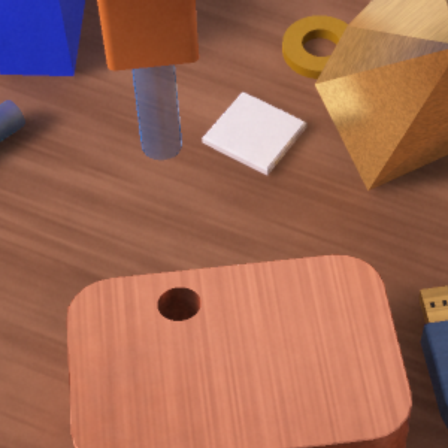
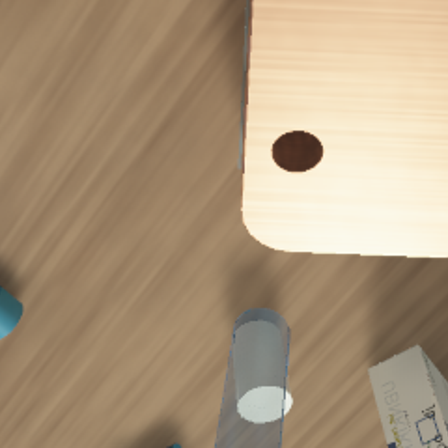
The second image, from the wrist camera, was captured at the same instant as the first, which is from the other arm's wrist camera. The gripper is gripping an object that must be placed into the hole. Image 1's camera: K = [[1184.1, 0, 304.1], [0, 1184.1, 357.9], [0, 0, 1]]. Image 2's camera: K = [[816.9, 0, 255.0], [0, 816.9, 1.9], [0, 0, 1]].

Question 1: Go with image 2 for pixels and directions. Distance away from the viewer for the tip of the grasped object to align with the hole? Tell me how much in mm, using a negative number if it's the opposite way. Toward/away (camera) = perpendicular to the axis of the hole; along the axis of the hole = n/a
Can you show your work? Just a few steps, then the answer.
Image 2: tip at [262, 326], hole at [297, 151]
Image 1: tip at [162, 149], hole at [179, 303]
Let g be the gap along the axis, d the offset away from image 2's camera, and s the offset to the right in image 2
s ≈ -7.5 mm
In image 2 it looks 27.2 mm out along the axis: 0.61 g + 0.79 d + 0.03 s = 27.2
In image 1 it looks 0.2 mm across the axis (right is positive): -1.0 d + 0.09 s = 0.2
Solving: g = 46.1 mm, d = -0.9 mm
=> 0.9
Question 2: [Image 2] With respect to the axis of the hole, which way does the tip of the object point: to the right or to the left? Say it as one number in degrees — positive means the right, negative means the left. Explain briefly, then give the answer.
Tip at [262, 326]
10 mm back along its center line: [256, 379]
If it were straight, that would be at [262, 380]
The difference has a component of 6.7 px to the left
At about 6.66 px/mm, that's 6.7 / 6.66 = 1.0 mm
Its back end leans asin(1.0 / 10) = 6° that way, so its tip points to the right
=> 6
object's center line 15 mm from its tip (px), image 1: [156, 93]
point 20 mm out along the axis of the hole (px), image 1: [173, 251]
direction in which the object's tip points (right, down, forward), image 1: [0.00, 0.68, 0.74]
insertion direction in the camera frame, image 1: [-0.01, 0.60, 0.80]
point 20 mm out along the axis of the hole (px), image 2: [301, 217]
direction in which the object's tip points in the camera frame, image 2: [0.10, -0.44, 0.89]
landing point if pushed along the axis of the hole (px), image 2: [261, 149]
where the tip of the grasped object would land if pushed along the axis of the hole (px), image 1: [177, 281]
